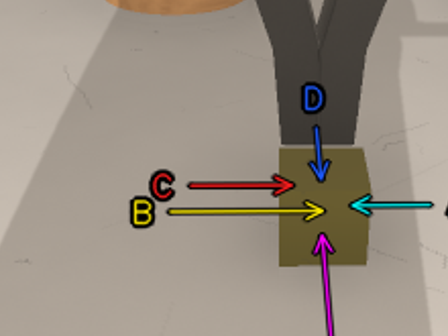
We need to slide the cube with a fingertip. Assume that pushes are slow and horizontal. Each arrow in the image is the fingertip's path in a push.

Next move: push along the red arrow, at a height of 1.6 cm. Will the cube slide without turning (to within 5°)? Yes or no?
Yes
